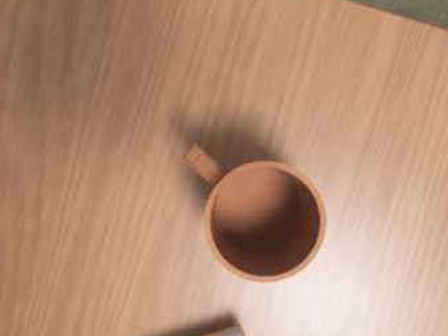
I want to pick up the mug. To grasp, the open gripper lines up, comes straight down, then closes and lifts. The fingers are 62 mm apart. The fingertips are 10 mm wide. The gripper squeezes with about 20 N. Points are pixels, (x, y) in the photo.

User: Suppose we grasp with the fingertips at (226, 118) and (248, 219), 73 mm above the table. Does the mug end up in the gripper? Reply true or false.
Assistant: true
